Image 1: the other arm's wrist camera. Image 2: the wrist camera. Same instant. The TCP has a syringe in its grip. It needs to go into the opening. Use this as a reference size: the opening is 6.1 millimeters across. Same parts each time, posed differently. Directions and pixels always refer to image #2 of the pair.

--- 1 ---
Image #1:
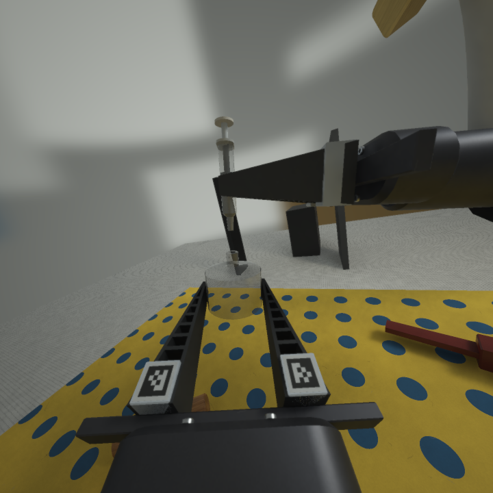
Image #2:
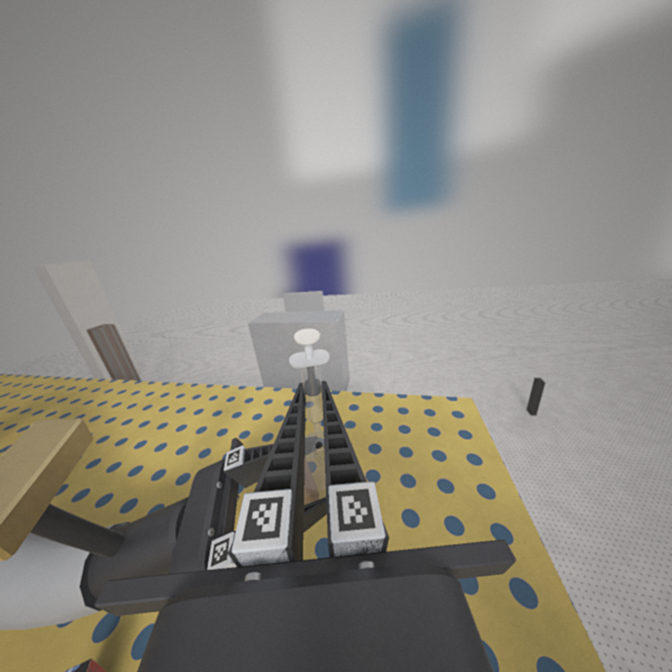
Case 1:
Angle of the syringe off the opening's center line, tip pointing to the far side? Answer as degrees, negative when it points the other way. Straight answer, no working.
0
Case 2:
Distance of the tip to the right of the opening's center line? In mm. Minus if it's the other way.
0.0
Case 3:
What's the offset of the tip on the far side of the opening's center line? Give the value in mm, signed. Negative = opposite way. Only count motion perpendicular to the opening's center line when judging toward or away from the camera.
0.0
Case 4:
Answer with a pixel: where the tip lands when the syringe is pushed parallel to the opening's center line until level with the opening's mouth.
(319, 445)
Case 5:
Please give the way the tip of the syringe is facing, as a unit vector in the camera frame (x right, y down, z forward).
[0.04, 0.85, 0.52]

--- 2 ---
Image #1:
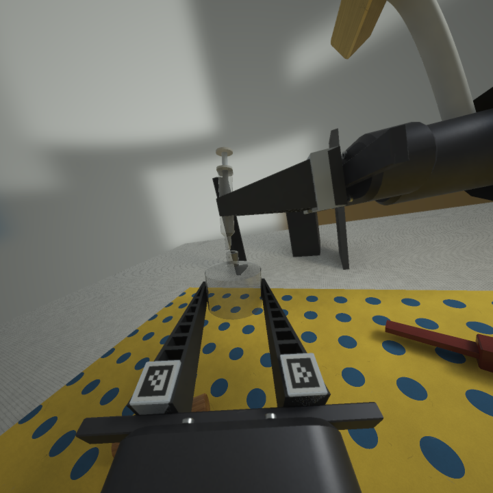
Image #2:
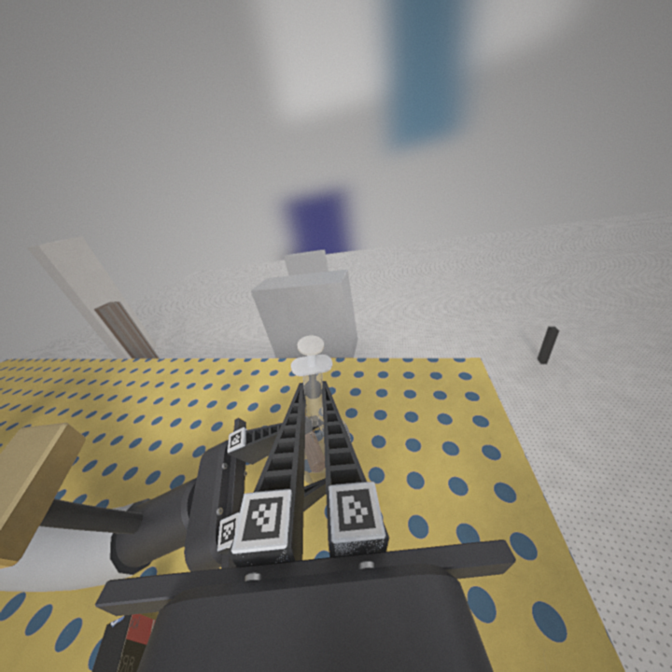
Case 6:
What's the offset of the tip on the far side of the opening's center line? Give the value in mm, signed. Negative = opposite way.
3.0
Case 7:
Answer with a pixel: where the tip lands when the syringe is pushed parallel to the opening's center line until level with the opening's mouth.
(315, 425)
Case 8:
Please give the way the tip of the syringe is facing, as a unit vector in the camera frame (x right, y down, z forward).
[-0.02, 0.76, 0.65]

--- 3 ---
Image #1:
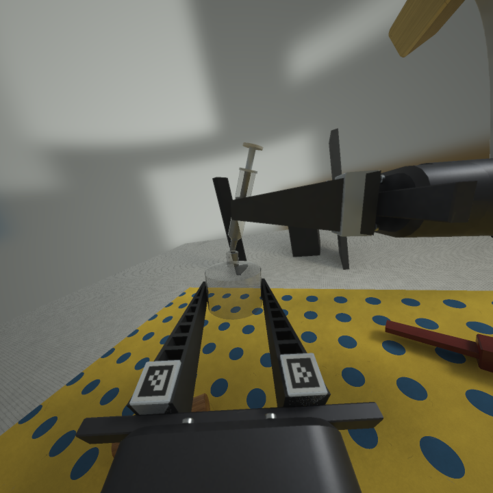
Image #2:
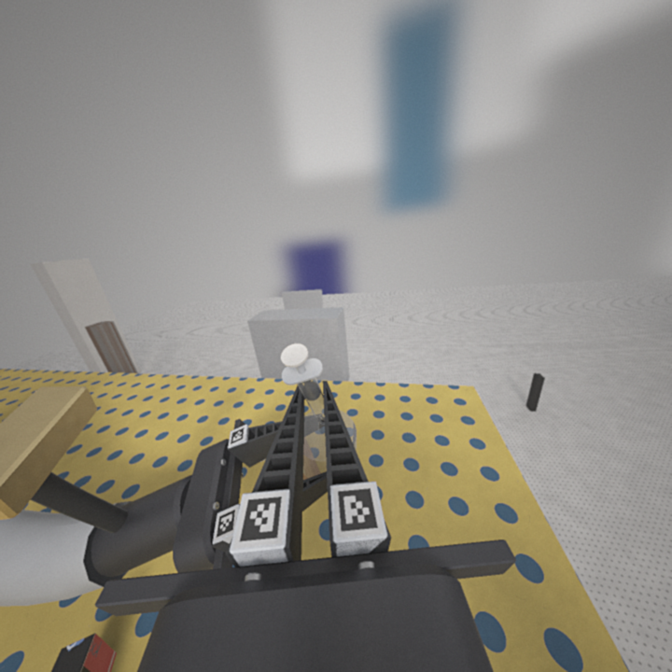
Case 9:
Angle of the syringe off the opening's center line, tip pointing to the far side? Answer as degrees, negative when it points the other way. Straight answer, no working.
16
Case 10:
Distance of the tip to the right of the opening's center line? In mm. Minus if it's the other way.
-0.2
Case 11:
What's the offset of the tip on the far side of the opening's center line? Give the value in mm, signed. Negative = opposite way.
-0.1
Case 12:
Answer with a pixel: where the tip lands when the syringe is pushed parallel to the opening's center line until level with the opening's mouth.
(324, 418)
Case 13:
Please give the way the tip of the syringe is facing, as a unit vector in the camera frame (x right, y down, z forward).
[0.17, 0.66, 0.73]
